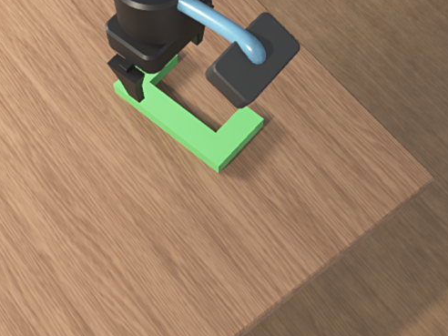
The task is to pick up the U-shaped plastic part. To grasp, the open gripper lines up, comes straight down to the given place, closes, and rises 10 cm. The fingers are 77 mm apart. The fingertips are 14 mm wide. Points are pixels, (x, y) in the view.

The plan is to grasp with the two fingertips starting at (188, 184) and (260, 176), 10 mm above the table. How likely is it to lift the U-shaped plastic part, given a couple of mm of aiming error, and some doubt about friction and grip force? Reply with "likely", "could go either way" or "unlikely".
unlikely
